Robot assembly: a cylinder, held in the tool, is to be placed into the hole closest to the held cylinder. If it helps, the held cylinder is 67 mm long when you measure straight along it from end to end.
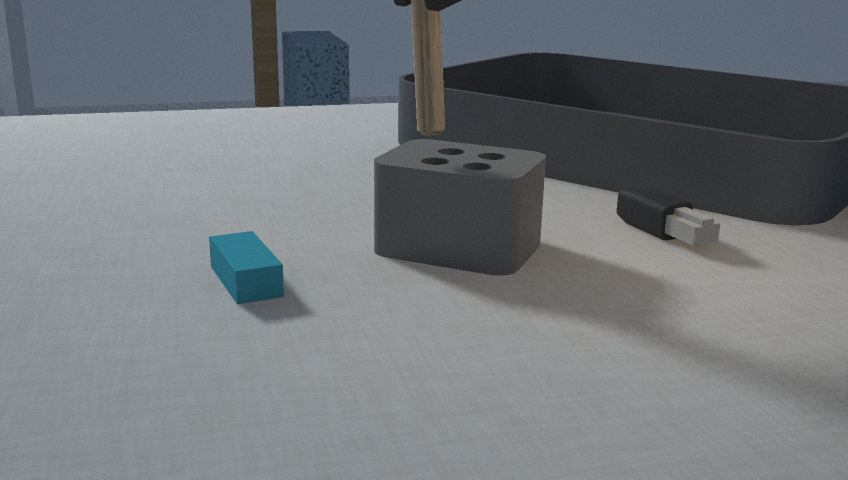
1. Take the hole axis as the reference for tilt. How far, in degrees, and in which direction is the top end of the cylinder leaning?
4° to the left

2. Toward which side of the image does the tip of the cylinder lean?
Right

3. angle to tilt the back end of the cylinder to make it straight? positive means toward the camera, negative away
+6°

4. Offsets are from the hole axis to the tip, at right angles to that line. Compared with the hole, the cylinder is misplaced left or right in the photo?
Left

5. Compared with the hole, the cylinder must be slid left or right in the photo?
Right

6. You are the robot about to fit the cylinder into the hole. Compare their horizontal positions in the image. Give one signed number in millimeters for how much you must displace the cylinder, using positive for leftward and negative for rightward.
-1 mm
